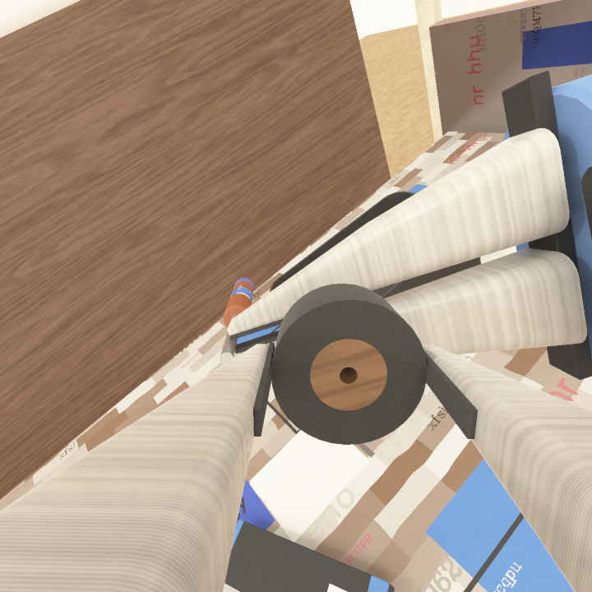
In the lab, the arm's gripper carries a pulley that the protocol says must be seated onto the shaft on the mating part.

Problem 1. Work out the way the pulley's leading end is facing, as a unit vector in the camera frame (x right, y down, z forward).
[0.03, -0.22, 0.98]

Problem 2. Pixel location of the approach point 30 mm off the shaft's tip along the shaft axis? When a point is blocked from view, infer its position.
[214, 407]

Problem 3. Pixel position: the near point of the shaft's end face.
[225, 352]

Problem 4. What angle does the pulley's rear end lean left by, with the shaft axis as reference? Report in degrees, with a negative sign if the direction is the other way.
6.3

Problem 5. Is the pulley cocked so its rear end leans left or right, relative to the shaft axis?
Left

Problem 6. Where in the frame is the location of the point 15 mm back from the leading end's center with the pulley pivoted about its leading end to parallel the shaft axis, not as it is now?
[352, 364]

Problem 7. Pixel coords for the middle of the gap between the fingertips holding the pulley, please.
[343, 352]

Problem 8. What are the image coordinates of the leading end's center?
[340, 345]

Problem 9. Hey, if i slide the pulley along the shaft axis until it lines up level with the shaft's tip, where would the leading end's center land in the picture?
[338, 342]

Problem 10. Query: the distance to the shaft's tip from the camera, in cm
11.6 cm

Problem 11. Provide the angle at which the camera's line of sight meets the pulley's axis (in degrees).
20.3

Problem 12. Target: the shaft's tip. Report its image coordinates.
[226, 358]

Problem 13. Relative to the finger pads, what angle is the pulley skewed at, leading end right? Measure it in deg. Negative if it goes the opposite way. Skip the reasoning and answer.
0.3

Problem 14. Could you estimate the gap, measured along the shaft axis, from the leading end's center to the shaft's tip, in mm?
2.1

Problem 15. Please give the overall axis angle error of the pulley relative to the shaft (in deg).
6.3
